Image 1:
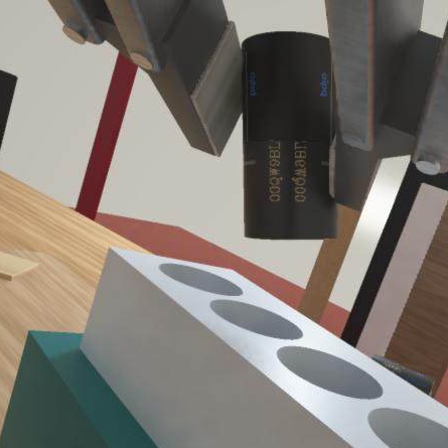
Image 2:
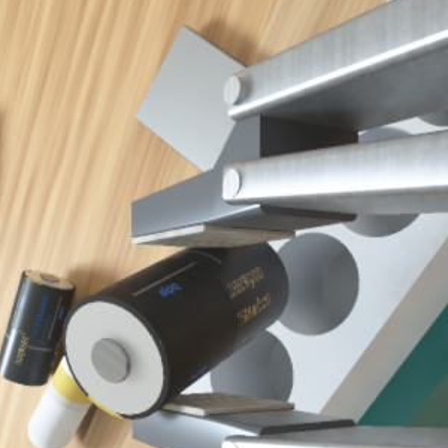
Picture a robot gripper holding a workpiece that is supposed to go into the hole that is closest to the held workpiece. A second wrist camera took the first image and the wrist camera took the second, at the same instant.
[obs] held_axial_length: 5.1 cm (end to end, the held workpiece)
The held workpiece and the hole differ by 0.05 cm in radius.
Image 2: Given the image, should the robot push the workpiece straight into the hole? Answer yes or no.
No. Tilt the workpiece's back end 20° up in the image and 3° farther from the camera, pivoting on its tip. Shift the workpiece 0.6 mm up in the image and 6.4 mm closer to the camera. Then slide it straight in.
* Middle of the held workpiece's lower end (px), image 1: [291, 237]
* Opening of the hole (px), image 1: [257, 318]
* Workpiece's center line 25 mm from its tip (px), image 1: [291, 145]
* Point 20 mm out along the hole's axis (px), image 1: [281, 250]
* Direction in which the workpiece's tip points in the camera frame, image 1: [-0.01, 0.99, 0.17]
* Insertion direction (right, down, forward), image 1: [-0.35, 0.92, 0.19]
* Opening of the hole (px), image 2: [310, 284]
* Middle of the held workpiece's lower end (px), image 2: [240, 281]
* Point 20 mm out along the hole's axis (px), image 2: [271, 281]
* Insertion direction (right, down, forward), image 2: [0.60, -0.02, 0.80]
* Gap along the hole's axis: 23.5 mm
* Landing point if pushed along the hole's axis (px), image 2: [288, 284]
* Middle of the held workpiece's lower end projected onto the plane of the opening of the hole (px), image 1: [263, 314]
